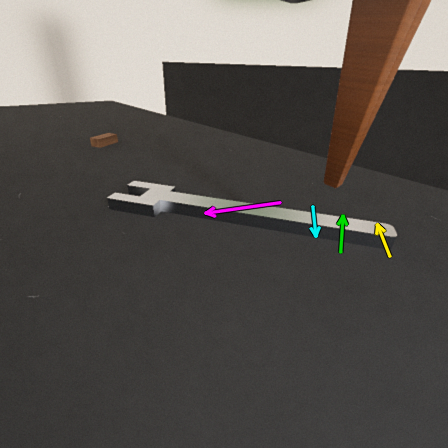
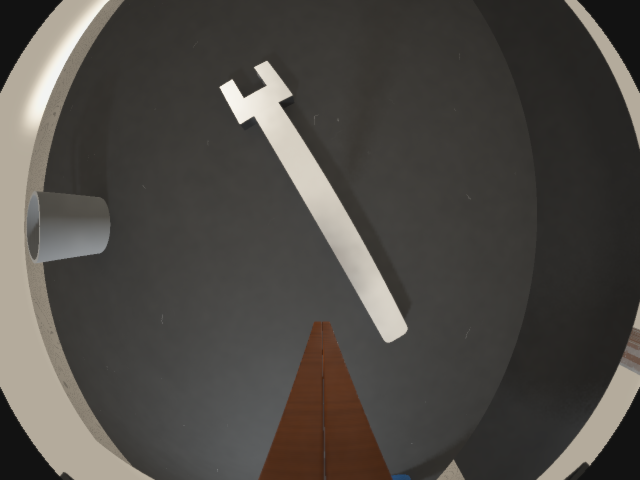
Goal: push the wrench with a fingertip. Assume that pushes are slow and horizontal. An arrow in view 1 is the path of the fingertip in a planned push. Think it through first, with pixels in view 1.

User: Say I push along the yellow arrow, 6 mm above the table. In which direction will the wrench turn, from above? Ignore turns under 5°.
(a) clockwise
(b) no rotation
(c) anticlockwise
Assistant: Center of mass: (230, 211)
Path: (389, 256) to (377, 224)
Looking along the push, its line passes 141 mm right of the center of mass.
Pushing on the right turns it counterclockwise.
Answer: c
